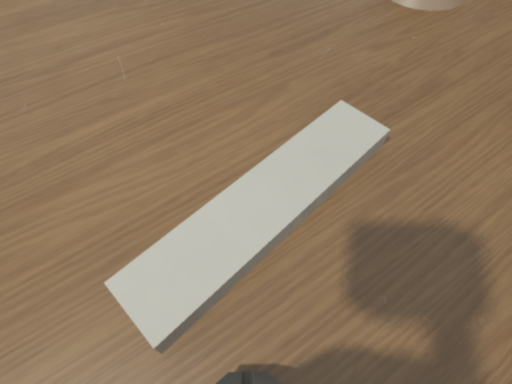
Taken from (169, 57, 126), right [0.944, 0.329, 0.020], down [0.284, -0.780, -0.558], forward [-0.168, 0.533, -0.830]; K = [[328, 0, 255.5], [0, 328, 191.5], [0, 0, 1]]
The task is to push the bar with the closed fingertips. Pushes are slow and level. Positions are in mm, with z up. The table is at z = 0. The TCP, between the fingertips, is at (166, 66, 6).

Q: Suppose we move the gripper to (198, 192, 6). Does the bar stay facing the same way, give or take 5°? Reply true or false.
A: true

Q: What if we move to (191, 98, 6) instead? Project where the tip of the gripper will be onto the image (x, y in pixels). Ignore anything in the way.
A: (343, 307)
